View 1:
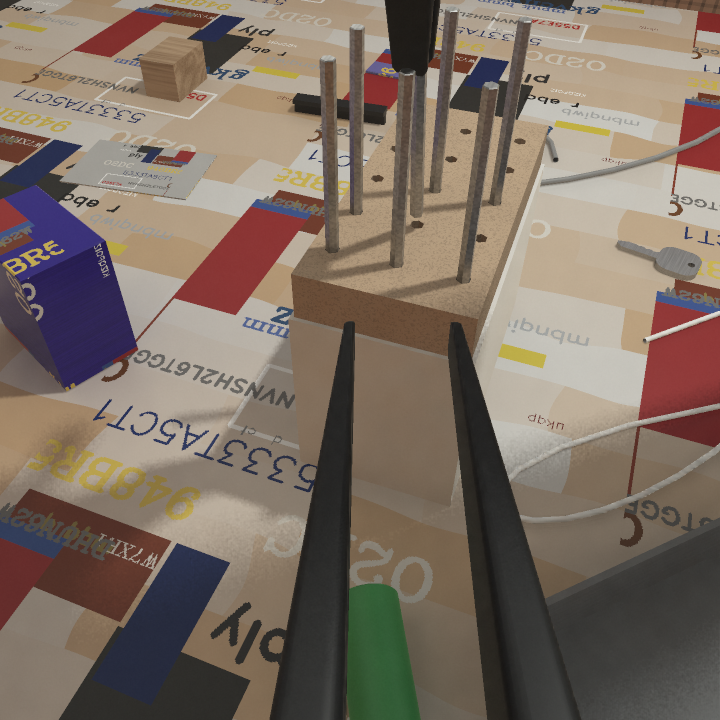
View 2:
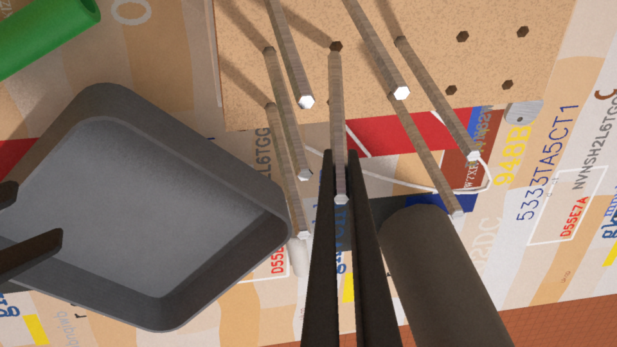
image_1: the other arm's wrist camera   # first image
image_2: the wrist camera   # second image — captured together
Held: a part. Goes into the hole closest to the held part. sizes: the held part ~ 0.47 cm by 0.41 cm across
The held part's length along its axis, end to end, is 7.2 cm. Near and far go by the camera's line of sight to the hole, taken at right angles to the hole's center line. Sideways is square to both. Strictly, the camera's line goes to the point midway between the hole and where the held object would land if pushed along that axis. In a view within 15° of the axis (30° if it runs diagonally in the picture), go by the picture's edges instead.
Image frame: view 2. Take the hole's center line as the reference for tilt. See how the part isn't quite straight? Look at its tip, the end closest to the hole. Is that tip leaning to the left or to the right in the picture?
Right
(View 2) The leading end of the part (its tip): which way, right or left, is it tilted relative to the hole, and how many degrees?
Right, 11°
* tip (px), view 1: (416, 214)
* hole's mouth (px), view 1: (416, 224)
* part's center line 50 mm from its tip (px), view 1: (418, 92)
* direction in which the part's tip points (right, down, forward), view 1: [0.05, 0.55, 0.84]
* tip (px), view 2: (334, 55)
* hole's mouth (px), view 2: (336, 47)
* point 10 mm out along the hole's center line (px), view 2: (342, 61)
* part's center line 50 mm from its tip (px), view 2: (338, 146)
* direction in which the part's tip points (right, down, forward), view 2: [0.01, -0.67, 0.74]
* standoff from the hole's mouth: 5.8 mm
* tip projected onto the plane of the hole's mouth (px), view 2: (330, 47)
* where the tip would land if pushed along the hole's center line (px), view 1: (415, 227)
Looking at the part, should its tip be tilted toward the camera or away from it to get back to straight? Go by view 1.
toward
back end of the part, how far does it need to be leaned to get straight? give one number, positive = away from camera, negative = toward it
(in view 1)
+11°
